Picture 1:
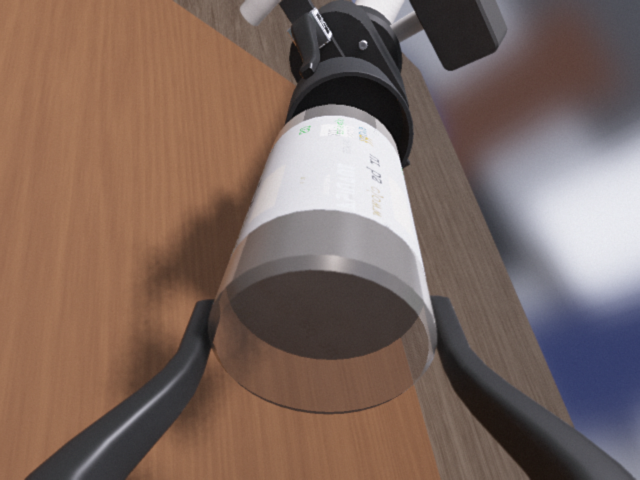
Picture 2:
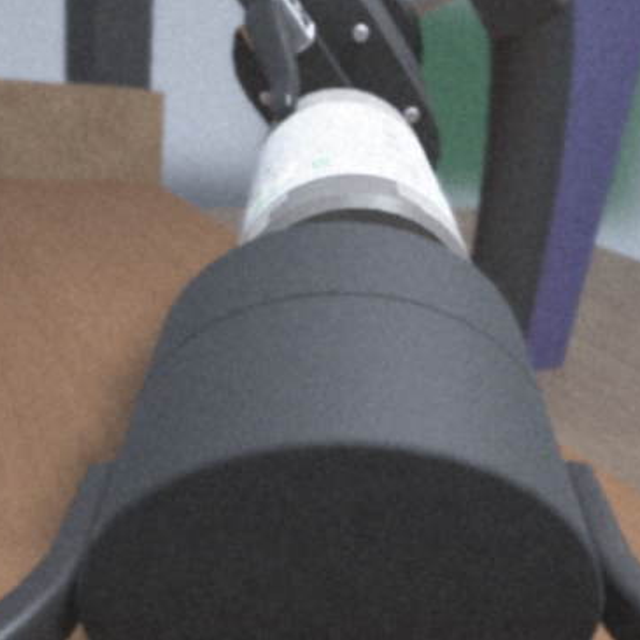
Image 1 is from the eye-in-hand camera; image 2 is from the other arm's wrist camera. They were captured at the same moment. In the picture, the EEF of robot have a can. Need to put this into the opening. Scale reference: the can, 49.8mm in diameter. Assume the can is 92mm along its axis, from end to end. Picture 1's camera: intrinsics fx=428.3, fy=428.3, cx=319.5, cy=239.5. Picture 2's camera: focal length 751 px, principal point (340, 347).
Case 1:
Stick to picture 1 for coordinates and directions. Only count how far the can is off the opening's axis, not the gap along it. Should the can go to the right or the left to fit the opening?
It should go to the right.

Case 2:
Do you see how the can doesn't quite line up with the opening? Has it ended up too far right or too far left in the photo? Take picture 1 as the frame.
It's ended up too far left.

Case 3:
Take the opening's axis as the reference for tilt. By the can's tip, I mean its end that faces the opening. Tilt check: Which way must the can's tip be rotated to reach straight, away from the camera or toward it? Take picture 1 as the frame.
The tip must be rotated 4° away from the camera.

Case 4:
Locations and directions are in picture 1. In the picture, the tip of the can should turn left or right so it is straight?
left

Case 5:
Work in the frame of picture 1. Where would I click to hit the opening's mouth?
(348, 139)

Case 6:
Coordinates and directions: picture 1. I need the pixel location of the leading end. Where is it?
(334, 166)

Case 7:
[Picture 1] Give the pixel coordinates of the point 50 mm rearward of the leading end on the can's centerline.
(328, 240)

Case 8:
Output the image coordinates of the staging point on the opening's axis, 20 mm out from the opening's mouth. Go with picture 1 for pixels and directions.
(351, 154)

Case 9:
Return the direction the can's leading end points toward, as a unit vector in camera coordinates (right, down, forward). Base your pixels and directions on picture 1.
[0.06, -0.58, 0.82]

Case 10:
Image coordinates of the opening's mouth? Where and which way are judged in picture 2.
(340, 386)

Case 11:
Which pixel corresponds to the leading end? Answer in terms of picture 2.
(354, 319)

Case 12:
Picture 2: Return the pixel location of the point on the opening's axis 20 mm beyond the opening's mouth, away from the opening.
(340, 315)

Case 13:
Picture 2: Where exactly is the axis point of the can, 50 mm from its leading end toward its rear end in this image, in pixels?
(344, 225)

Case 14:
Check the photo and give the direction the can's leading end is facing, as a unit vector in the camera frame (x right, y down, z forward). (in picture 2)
[0.03, 0.51, -0.86]

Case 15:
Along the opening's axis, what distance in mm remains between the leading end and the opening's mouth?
29.0 mm

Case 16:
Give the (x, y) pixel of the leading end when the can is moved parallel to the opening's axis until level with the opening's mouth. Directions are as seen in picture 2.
(357, 419)

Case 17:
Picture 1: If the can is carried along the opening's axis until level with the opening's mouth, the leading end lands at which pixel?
(332, 143)

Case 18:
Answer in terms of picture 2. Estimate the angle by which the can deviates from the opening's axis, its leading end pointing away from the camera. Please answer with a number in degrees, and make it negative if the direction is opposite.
-6

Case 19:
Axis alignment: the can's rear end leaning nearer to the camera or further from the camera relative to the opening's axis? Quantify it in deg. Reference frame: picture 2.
further, 6°
